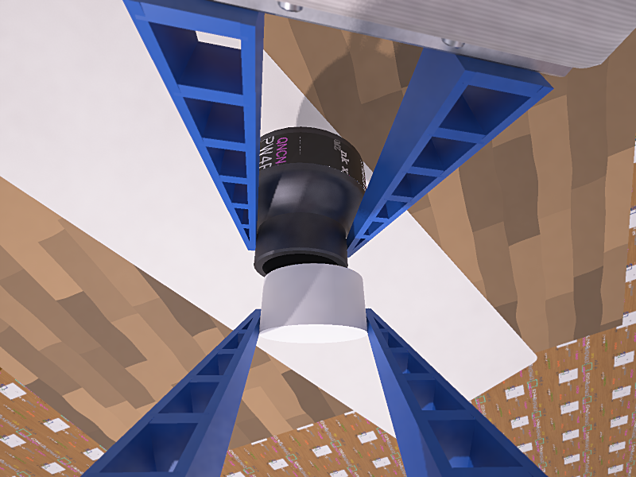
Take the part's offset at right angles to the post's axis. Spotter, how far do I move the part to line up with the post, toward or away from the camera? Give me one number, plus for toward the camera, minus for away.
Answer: +6.4 mm
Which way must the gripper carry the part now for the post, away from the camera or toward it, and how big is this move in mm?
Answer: Toward the camera, 6.4 mm.
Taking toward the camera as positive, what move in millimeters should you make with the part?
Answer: 6.4 mm
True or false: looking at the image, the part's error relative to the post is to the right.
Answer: True
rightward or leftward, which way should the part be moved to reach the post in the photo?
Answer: leftward
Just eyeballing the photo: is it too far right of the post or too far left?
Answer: It's too far right.
